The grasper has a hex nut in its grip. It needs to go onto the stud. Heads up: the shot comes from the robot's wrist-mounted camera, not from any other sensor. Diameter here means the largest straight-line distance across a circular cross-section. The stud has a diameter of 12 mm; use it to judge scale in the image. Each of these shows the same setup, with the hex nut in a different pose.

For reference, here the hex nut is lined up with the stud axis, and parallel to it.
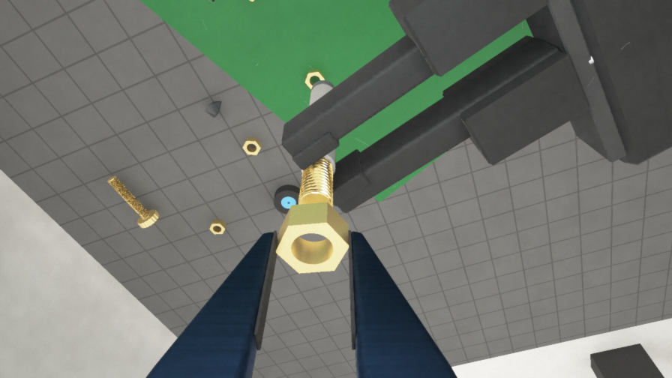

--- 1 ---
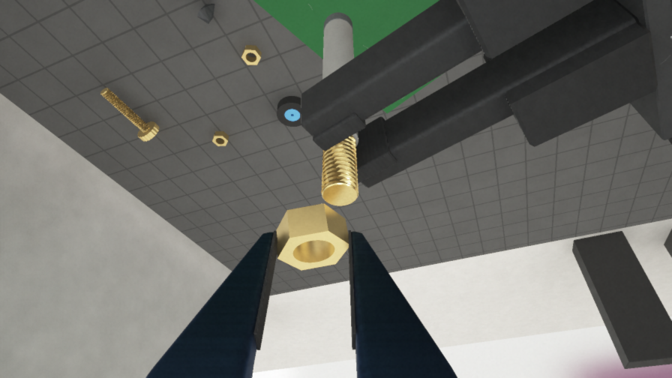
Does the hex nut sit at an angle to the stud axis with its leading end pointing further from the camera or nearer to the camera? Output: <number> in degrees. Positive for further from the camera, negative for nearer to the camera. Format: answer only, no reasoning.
1
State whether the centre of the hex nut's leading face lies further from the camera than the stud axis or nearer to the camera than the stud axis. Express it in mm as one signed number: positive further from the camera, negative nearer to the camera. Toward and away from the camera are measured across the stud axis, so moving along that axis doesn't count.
5
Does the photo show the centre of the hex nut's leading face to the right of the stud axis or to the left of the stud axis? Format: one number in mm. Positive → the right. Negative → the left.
-9
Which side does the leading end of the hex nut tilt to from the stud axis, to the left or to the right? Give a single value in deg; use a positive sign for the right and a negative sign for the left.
-8
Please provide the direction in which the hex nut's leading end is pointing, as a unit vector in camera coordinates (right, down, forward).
[-0.14, -0.76, 0.64]

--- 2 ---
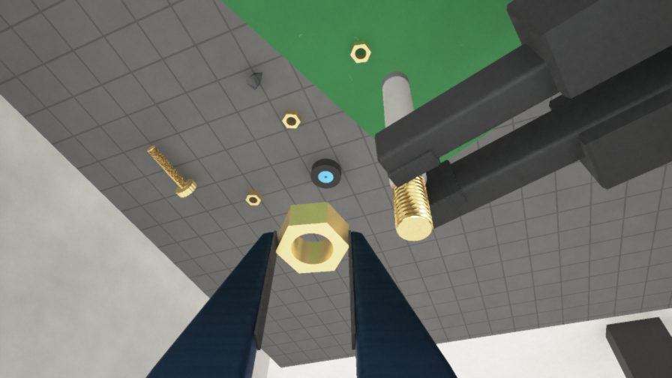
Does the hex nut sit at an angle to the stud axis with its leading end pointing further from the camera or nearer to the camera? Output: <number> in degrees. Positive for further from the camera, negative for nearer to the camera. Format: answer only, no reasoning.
6
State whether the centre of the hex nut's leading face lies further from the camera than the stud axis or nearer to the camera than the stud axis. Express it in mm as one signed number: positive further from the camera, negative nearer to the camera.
-3
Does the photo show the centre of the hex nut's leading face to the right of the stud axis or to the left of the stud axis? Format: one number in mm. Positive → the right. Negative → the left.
-32
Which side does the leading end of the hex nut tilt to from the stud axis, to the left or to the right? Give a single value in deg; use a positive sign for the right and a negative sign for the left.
-3
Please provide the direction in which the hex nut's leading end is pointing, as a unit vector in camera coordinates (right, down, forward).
[0.00, -0.57, 0.82]

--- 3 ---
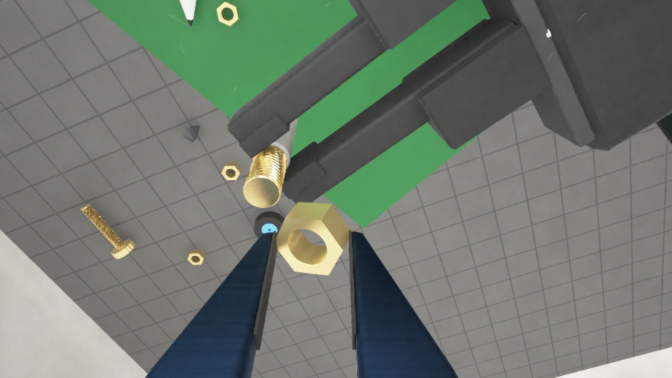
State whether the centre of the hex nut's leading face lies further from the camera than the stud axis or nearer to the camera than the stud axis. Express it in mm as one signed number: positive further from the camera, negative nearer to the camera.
8
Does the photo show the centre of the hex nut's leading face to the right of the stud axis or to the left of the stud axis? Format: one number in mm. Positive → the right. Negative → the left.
19
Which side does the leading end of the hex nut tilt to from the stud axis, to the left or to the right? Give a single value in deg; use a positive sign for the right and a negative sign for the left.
19
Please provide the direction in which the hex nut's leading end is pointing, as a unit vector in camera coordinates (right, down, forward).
[0.30, -0.44, 0.85]
